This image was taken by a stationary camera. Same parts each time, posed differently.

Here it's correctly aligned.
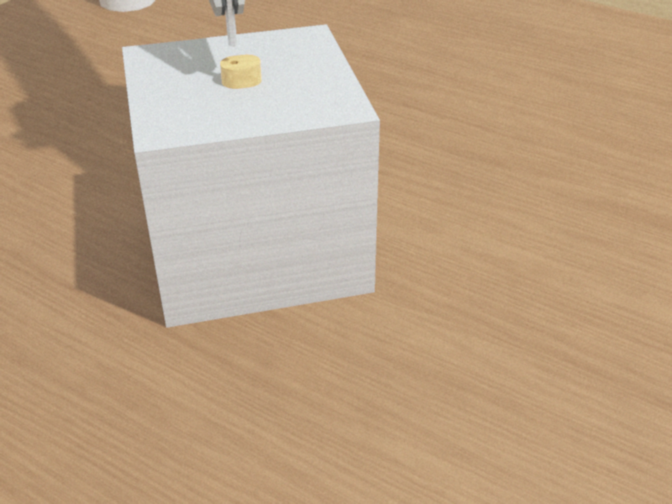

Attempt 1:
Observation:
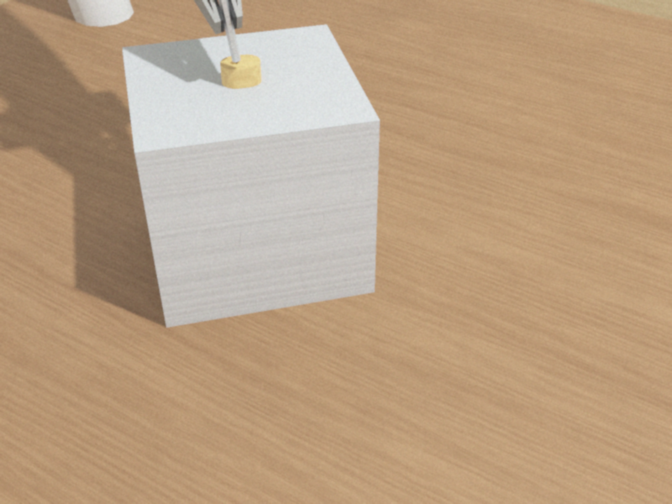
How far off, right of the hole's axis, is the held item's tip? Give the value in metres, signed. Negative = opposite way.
0.001
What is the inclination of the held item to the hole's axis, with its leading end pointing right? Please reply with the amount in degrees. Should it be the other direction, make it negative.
7
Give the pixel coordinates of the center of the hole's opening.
(234, 62)
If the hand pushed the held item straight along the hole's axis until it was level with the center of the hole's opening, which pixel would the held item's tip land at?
(237, 70)
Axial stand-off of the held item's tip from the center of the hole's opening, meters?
0.005 m

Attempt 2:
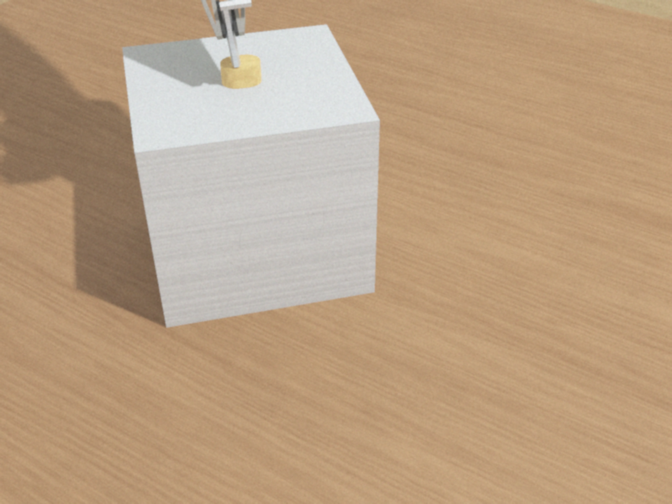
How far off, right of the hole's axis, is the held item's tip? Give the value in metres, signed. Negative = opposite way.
0.001
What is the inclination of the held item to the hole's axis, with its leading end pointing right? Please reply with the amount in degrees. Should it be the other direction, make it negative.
5
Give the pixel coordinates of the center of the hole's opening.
(234, 62)
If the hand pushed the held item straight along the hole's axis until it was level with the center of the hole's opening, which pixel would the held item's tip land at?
(236, 67)
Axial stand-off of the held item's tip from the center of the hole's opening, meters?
0.001 m
